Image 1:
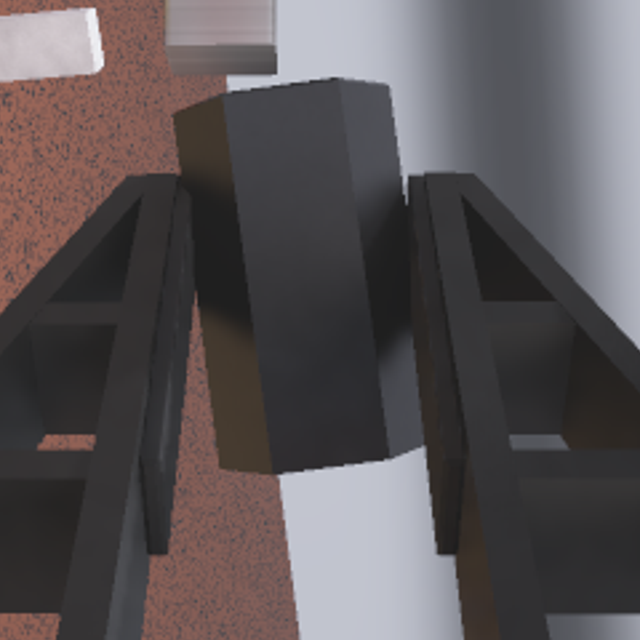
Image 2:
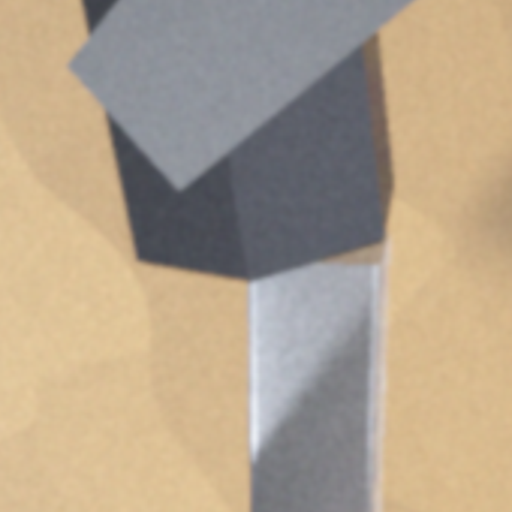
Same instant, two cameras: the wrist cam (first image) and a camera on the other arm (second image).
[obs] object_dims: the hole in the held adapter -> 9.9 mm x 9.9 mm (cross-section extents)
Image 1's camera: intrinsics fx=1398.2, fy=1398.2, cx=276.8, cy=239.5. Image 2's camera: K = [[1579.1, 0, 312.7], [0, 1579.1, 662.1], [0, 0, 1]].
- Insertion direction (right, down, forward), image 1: [0.00, -0.99, 0.16]
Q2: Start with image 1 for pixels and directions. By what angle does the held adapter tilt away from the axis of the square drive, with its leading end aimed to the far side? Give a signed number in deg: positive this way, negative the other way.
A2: -7
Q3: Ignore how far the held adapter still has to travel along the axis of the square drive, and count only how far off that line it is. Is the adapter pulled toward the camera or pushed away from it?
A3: pushed
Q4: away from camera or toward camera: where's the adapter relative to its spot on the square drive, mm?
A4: away from camera, 3 mm
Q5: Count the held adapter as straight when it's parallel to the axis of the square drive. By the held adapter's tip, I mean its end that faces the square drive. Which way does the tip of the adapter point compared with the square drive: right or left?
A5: Left
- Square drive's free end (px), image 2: (320, 244)
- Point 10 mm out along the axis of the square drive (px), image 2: (322, 100)
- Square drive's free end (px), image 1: (222, 60)
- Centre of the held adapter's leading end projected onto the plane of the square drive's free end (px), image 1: (280, 70)
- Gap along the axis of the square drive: 2 mm
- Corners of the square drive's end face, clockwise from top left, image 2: (265, 224), (391, 230), (380, 265), (245, 259)
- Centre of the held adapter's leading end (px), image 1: (280, 97)
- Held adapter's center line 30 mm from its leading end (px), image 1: (325, 433)
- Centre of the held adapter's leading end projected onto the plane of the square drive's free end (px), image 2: (269, 262)
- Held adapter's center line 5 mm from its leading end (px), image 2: (257, 154)
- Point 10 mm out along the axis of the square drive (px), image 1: (221, 173)
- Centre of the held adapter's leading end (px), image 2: (269, 226)
